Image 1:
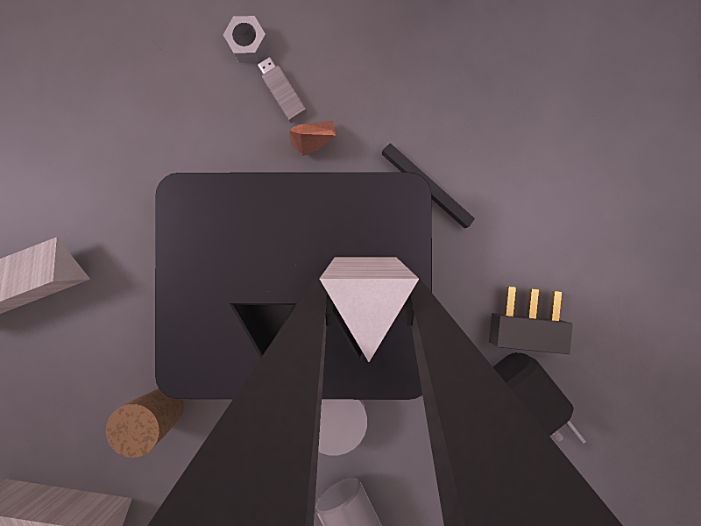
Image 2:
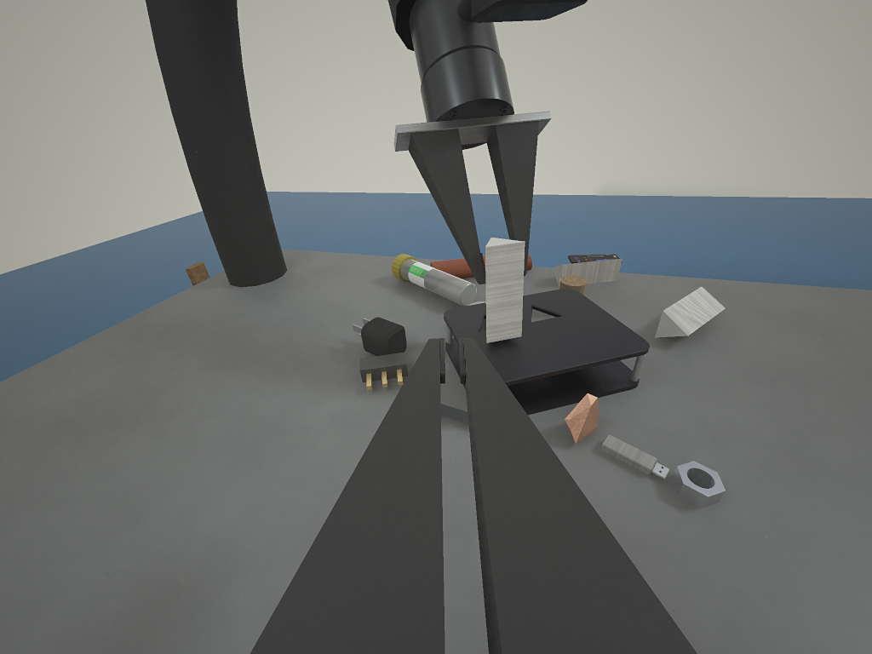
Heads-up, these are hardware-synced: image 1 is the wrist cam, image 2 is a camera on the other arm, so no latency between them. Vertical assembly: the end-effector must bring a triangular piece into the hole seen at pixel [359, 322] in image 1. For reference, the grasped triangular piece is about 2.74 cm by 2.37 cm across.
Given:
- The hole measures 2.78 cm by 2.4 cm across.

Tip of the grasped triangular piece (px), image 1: (365, 274)
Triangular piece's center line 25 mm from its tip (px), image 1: (366, 282)
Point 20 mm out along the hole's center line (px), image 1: (360, 330)
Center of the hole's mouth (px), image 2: (491, 323)
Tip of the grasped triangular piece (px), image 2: (499, 335)
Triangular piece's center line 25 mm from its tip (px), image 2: (500, 304)
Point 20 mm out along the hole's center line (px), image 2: (492, 301)
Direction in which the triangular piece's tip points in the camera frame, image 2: [0.07, 0.90, 0.44]
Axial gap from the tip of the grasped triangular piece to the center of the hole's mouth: 3.1 mm
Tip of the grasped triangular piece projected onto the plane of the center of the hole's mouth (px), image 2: (499, 338)
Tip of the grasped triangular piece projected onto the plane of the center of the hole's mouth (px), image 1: (365, 274)
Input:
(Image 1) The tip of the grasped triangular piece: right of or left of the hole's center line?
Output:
Right
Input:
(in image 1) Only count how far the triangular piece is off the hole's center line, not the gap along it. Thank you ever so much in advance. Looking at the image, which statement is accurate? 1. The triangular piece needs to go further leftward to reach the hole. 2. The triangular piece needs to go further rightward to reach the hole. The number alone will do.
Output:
1
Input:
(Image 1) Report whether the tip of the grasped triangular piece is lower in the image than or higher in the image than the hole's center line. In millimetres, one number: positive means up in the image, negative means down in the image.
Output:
22.2
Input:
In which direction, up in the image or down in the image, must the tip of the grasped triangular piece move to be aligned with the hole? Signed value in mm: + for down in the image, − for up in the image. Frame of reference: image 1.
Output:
22.2
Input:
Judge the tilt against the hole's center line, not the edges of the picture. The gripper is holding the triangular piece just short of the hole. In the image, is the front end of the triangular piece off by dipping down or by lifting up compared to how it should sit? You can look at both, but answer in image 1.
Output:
up
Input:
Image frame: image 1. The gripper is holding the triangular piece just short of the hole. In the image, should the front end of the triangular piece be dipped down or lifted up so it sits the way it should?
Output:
down
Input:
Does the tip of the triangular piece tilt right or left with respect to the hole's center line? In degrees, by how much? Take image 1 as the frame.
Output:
1° right
